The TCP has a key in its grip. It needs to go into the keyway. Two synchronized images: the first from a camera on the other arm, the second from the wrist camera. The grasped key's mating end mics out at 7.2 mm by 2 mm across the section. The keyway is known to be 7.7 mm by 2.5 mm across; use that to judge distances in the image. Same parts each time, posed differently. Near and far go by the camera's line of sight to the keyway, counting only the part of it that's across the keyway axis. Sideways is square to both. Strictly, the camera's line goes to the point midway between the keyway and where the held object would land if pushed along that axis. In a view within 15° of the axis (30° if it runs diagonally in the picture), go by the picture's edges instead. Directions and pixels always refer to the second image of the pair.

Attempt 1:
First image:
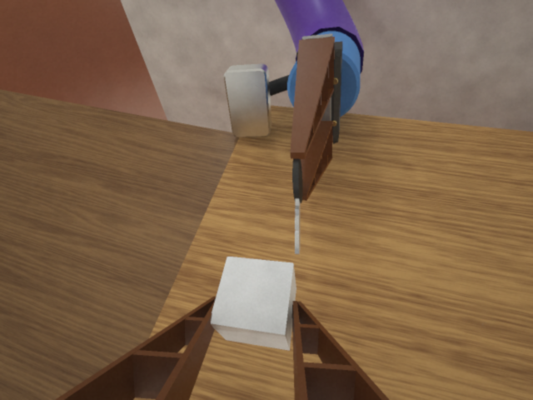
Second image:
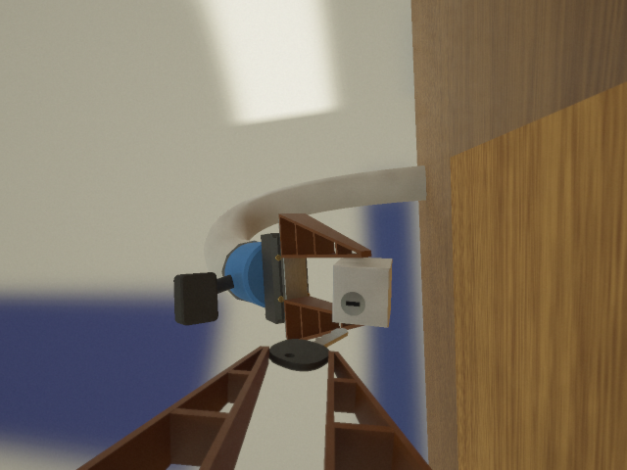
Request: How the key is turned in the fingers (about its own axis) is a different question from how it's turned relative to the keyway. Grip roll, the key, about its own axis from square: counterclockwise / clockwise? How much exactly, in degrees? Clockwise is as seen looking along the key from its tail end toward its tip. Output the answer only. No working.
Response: Clockwise, 2 deg

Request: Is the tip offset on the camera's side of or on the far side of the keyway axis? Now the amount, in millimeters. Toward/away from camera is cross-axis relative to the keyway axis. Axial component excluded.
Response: Far side, 12.0 mm

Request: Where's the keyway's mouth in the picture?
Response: (352, 303)

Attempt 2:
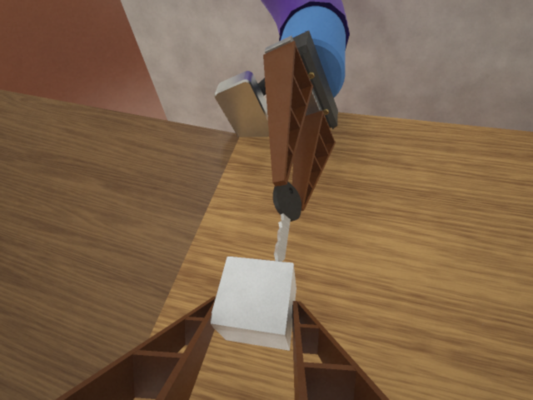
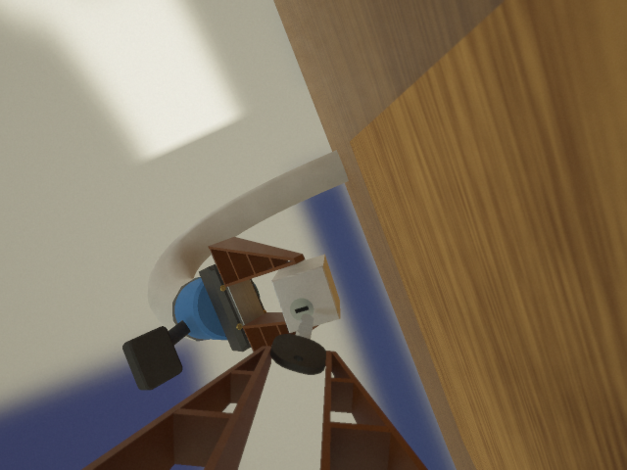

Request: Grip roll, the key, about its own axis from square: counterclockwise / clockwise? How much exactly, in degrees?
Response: Clockwise, 13 deg

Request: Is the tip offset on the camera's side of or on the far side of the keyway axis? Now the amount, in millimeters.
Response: Far side, 0.2 mm

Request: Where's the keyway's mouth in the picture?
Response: (301, 309)

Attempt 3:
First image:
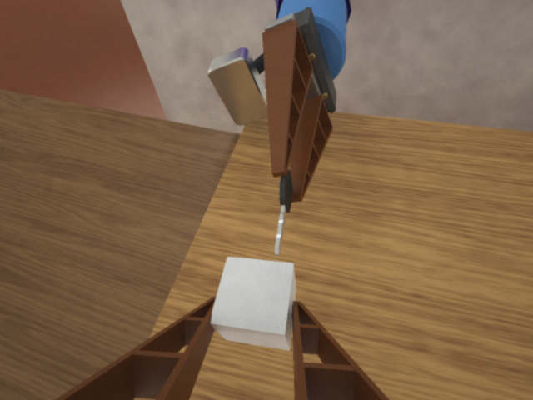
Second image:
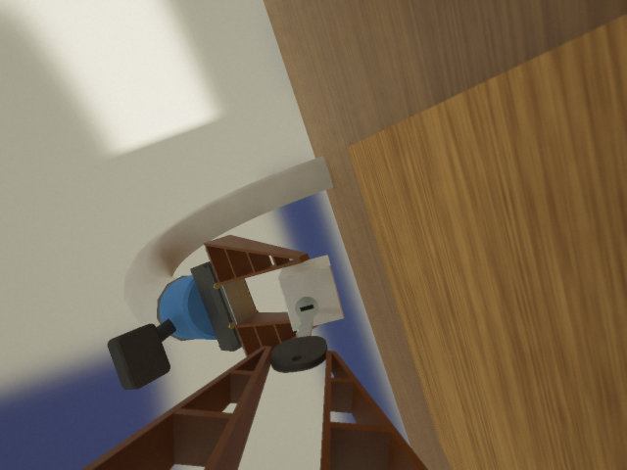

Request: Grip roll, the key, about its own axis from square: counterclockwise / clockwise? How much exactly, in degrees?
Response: Counterclockwise, 13 deg

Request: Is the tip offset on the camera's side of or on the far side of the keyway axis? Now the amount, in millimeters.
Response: Far side, 1.3 mm

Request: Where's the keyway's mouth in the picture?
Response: (306, 308)

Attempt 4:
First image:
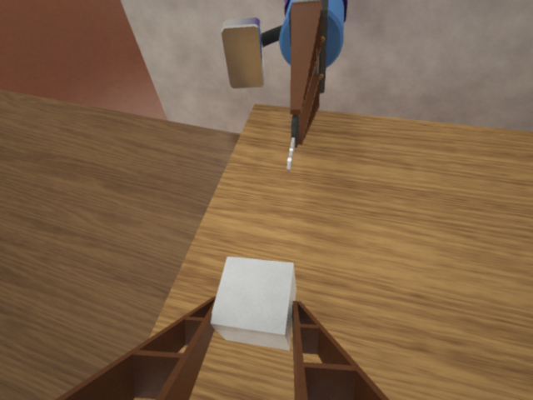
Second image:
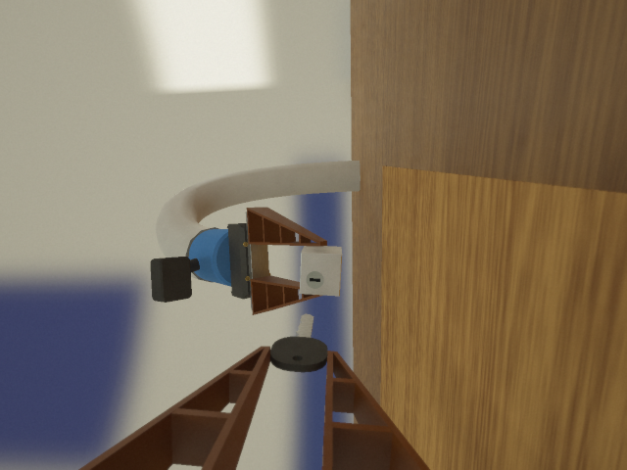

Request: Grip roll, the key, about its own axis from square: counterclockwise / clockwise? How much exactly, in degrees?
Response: 0 deg

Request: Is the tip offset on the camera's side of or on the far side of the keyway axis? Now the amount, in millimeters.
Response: 0.0 mm

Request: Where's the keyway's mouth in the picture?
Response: (315, 280)

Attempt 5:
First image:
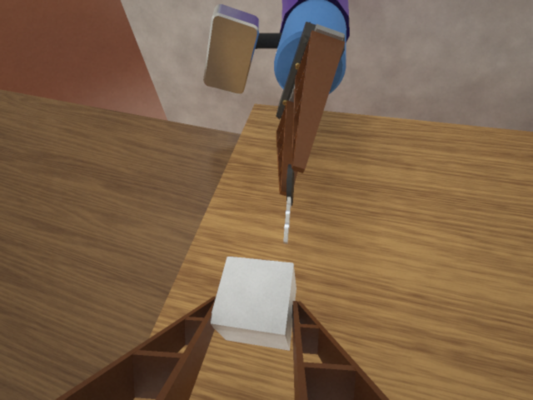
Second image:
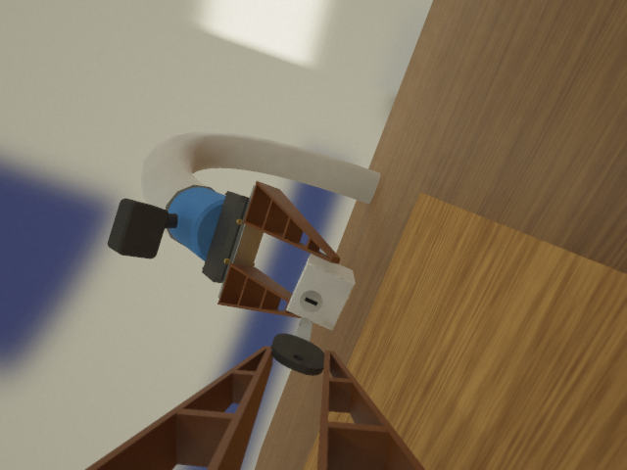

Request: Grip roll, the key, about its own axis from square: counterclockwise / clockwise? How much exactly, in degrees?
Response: Clockwise, 20 deg

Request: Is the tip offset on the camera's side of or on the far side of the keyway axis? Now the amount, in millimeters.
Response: Far side, 4.7 mm

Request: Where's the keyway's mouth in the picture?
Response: (311, 301)
